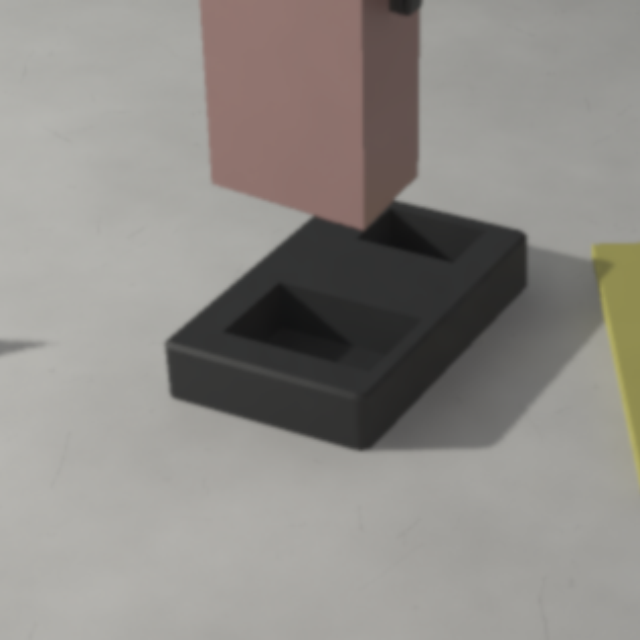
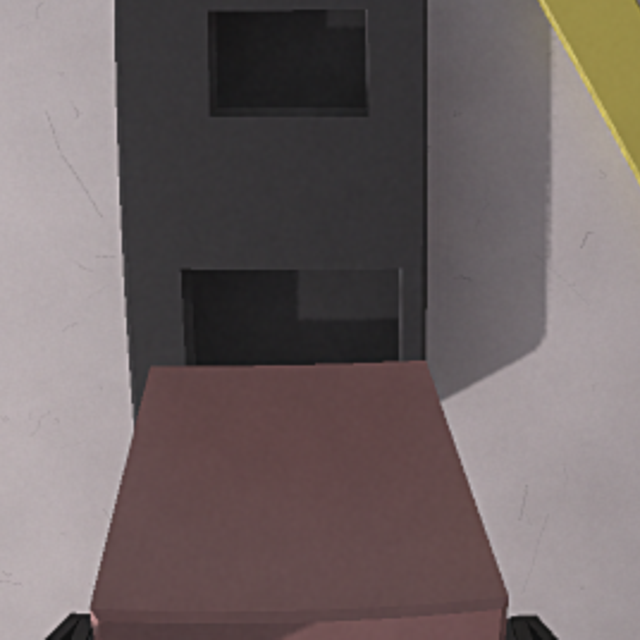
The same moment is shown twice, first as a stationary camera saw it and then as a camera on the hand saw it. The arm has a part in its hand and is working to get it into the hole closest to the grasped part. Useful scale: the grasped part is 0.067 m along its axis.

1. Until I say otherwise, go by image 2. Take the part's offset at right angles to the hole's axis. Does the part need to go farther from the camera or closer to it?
Closer to the camera, by 1.9 mm.

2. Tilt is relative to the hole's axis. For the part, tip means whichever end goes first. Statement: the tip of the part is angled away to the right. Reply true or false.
false

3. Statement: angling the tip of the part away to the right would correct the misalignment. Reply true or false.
true

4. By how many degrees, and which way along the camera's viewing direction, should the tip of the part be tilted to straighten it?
3° away from the camera

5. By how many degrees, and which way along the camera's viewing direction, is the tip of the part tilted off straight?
3° toward the camera

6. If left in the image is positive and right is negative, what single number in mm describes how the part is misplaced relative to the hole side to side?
-1.6 mm

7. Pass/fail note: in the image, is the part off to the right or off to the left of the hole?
Off to the right

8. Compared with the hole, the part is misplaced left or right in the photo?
Right
